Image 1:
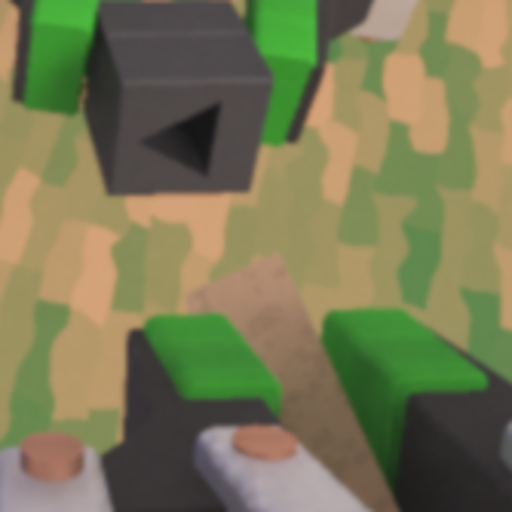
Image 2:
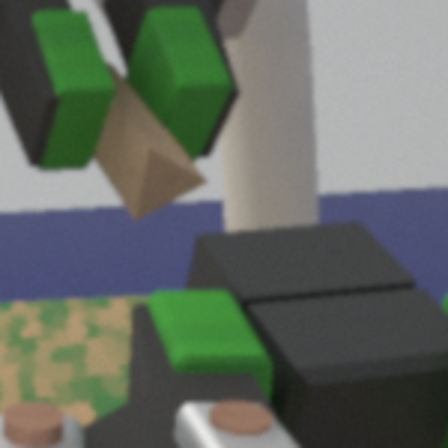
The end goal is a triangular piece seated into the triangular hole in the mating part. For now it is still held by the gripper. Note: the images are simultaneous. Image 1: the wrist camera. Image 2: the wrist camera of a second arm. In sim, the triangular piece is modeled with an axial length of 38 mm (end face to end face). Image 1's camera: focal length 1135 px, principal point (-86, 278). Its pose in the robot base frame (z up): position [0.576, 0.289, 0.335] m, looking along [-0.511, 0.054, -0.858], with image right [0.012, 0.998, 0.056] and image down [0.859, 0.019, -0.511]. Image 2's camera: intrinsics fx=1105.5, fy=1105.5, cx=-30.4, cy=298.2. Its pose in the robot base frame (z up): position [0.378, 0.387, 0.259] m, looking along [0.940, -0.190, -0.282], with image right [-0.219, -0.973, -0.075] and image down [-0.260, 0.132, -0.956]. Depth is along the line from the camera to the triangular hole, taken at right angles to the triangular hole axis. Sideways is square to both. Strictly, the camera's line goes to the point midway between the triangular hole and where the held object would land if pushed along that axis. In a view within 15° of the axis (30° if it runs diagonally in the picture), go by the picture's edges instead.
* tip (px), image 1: (241, 292)
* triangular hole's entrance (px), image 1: (188, 140)
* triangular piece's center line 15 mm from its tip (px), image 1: (280, 388)
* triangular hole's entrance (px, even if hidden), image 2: (260, 291)
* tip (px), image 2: (164, 184)
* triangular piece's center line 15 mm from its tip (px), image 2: (125, 132)
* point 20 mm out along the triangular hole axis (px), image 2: (190, 200)
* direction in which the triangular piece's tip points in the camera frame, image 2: [0.23, 0.58, -0.78]
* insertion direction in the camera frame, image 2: [0.23, 0.58, -0.78]
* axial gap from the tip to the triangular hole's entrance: 27.8 mm
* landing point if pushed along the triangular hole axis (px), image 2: (255, 307)
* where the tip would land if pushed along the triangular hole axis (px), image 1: (186, 155)
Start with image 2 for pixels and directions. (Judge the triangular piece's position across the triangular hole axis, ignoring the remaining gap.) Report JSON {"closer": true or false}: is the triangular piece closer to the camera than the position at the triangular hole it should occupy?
{"closer": false}
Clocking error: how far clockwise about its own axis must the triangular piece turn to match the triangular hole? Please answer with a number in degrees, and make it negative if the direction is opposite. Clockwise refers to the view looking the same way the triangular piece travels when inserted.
1
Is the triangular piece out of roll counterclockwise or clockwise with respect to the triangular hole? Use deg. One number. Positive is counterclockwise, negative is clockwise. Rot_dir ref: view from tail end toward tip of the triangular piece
1
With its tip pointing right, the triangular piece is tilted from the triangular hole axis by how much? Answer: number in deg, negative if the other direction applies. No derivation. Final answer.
0
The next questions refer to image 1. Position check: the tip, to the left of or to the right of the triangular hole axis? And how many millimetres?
0.9 mm left
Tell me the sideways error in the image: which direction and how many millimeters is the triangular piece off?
Left, 0.9 mm
